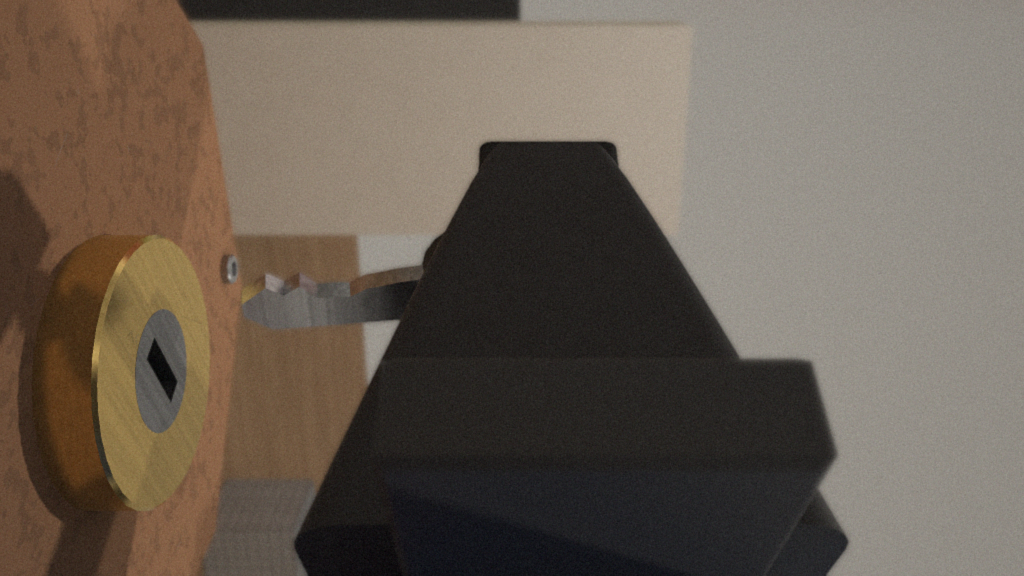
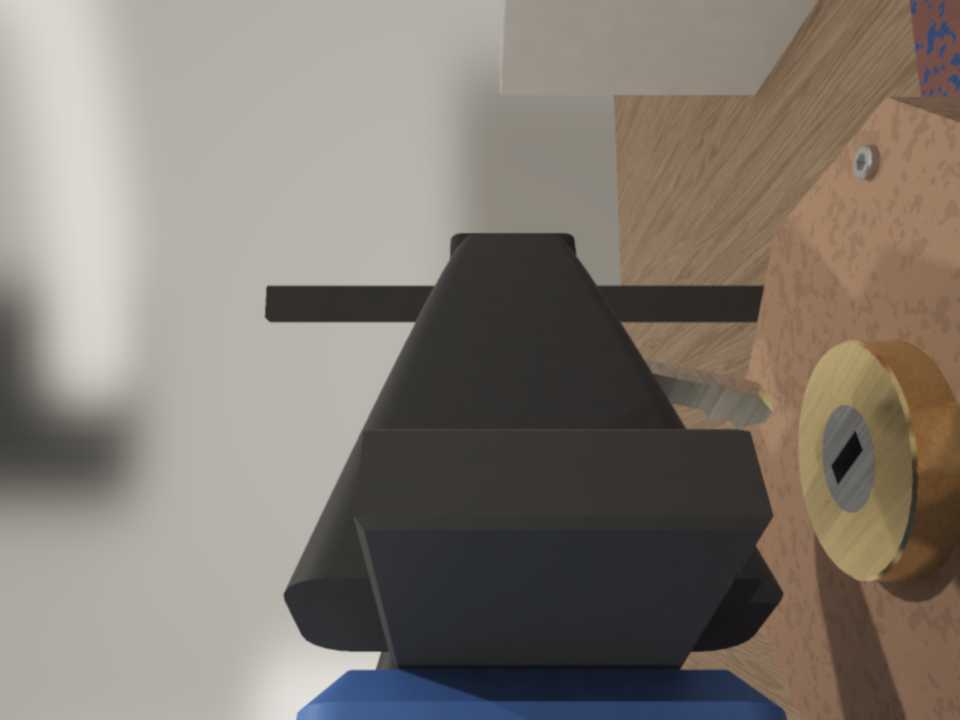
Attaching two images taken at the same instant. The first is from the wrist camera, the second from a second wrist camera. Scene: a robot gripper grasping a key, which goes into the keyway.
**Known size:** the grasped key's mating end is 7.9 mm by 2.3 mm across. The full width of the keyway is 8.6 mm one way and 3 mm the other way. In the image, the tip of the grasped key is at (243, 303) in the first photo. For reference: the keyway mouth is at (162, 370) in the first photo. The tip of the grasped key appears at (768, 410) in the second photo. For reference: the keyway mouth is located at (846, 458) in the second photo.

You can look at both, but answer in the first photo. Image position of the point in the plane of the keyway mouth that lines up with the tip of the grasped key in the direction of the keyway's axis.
(178, 303)
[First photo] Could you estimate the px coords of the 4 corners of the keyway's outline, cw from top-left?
(153, 337), (177, 381), (170, 402), (146, 359)
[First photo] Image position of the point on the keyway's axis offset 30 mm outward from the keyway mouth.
(428, 370)
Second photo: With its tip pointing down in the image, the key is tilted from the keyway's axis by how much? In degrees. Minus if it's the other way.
11.8
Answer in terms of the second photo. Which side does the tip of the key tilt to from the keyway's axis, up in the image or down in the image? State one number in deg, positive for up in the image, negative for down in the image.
-11.8
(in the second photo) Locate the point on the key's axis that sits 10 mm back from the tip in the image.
(697, 395)
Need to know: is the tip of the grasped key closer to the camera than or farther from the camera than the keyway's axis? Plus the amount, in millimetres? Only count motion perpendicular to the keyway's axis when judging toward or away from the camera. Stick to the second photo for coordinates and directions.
6.0 mm farther
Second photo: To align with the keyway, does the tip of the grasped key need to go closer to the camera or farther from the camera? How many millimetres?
6.0 mm closer
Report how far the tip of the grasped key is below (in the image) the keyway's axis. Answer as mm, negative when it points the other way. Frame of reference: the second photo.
-6.4
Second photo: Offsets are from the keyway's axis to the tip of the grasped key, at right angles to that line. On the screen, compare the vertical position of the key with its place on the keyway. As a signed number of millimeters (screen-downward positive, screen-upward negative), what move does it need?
+6.4 mm
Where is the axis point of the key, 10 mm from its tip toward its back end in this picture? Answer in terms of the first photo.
(329, 297)
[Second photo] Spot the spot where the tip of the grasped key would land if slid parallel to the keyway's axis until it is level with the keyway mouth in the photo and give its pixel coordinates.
(823, 410)
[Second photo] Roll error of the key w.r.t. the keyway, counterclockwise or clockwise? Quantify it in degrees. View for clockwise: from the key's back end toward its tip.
0.8° counterclockwise
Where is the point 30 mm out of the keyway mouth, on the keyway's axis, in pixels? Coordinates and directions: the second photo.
(615, 458)
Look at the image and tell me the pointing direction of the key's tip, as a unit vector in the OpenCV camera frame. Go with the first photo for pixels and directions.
[-0.98, 0.07, -0.19]
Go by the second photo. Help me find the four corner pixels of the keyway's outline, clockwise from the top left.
(855, 430), (863, 450), (838, 485), (831, 465)
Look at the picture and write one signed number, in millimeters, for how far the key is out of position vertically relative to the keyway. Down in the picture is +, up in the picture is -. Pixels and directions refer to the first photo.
-7.7 mm
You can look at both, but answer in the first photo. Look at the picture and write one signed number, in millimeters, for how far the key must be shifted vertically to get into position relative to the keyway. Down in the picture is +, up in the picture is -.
+7.7 mm
